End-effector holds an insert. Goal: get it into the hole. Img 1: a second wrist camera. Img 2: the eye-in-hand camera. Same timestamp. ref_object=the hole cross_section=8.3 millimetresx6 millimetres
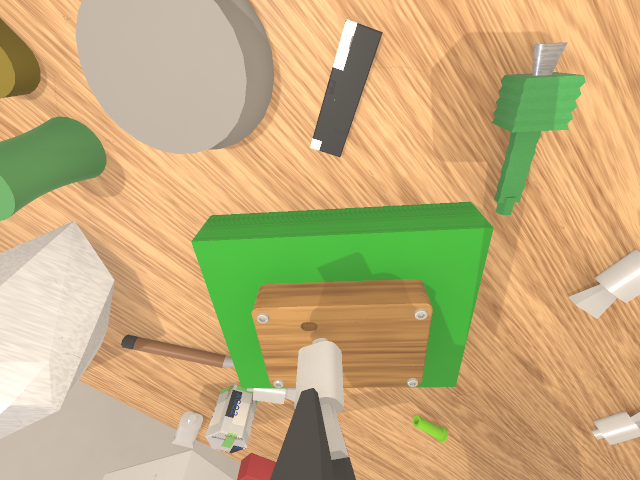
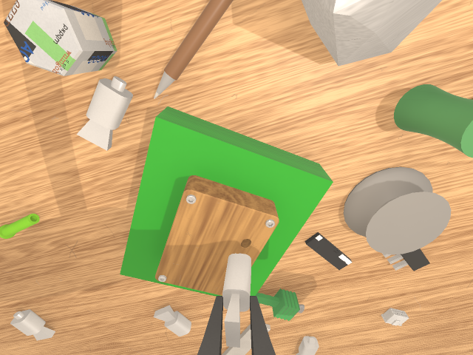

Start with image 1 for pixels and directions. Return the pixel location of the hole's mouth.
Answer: (309, 326)

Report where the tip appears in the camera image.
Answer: (320, 341)

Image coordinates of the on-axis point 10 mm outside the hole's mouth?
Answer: (307, 343)

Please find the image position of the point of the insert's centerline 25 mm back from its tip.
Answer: (319, 395)

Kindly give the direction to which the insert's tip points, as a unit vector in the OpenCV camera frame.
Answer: [0.02, -0.61, 0.79]

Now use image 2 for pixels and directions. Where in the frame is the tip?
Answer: (240, 257)

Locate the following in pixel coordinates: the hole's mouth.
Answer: (246, 243)

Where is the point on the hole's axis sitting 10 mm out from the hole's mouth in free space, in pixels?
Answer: (246, 255)

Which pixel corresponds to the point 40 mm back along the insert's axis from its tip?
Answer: (234, 320)

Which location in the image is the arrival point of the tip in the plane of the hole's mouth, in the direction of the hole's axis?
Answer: (240, 248)

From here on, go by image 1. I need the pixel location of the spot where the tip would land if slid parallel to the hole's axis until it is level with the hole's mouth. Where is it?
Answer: (321, 329)

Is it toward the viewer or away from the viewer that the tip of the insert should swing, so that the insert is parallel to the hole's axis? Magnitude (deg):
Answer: Away, 6.2°

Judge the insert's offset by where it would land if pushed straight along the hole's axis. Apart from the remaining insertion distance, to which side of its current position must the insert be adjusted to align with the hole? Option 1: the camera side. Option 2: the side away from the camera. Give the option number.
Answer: 1

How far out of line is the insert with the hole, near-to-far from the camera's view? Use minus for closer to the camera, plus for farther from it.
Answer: +1.0 mm

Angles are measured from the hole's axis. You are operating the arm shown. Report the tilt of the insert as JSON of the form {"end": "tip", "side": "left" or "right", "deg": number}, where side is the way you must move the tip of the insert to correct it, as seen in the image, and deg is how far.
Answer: {"end": "tip", "side": "right", "deg": 2.1}

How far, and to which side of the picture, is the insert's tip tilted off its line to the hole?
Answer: 2.1° to the left

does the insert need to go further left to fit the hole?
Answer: yes

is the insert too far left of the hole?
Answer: no

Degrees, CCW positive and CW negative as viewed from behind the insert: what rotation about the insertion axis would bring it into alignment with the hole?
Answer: -23.2°

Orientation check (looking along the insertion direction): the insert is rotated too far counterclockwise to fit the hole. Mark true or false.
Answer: True

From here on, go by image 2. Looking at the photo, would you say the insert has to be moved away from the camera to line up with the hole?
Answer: No

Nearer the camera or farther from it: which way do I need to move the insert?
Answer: Nearer the camera.
